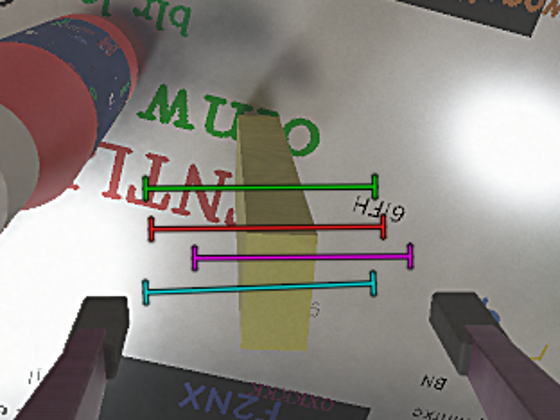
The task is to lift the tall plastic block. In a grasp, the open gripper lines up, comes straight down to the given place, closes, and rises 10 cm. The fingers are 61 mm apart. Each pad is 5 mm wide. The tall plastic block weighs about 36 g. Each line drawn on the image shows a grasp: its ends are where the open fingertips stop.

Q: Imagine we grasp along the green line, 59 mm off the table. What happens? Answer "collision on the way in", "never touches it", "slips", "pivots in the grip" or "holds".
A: holds
